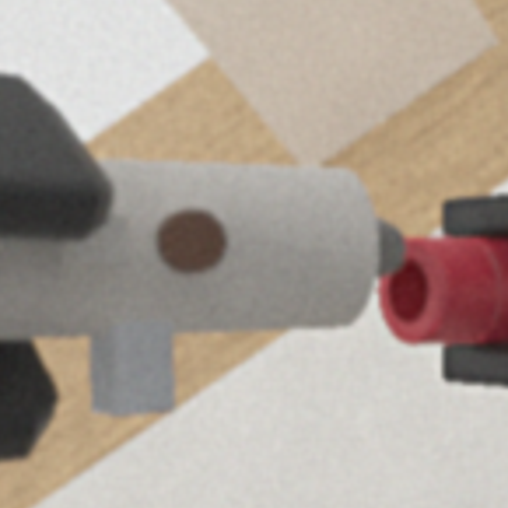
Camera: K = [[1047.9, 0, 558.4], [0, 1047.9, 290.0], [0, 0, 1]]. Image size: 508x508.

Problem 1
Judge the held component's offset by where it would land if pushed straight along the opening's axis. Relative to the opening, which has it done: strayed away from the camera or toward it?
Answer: toward
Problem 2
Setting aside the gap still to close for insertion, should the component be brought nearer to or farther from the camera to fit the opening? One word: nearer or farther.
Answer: farther
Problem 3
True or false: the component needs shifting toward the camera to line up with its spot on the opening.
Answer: False
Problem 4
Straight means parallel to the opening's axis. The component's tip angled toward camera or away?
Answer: toward
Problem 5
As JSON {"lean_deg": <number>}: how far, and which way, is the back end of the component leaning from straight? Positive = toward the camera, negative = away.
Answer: {"lean_deg": -7}
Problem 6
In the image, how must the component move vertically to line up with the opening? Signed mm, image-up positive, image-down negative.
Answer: -3.5 mm
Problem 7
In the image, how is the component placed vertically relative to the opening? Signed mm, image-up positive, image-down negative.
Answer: +3.5 mm
